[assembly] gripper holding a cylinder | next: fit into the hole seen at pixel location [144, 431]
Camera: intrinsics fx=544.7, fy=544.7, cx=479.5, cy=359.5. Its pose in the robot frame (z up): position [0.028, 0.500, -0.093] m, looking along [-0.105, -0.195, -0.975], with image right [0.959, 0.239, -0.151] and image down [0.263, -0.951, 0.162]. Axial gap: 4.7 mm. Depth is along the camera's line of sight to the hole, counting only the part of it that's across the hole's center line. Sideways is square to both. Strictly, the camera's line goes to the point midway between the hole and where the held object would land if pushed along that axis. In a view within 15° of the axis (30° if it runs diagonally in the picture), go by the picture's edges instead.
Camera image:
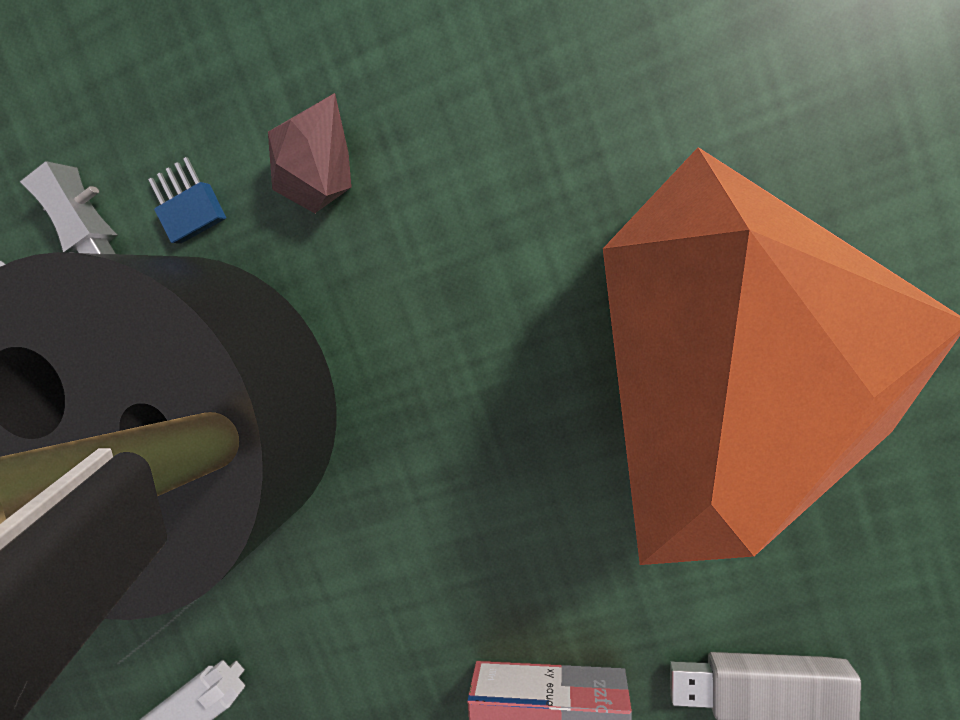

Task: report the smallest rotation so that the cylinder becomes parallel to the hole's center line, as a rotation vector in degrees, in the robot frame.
[11, -6, 0]
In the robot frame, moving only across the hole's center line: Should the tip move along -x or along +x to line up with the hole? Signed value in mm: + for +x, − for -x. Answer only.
-20.8
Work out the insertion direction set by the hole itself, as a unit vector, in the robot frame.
[0.00, 0.00, -1.00]
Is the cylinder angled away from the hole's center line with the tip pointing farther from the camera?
yes
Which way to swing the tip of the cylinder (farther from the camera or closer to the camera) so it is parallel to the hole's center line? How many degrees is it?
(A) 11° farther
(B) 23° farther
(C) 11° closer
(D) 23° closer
C
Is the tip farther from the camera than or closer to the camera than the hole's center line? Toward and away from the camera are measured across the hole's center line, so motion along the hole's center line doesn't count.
closer
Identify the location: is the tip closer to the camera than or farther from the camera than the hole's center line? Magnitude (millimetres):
closer, 19.5 mm
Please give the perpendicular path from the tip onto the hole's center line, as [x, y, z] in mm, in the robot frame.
[-20.8, -5.0, 0.0]
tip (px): (210,441)
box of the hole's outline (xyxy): [119, 403, 170, 458]
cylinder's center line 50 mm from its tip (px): (42,495)
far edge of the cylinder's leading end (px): (183,452)
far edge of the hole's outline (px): (122,440)
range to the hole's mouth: 16.3 cm
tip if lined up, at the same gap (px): (130,436)
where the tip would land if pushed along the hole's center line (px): (222,435)
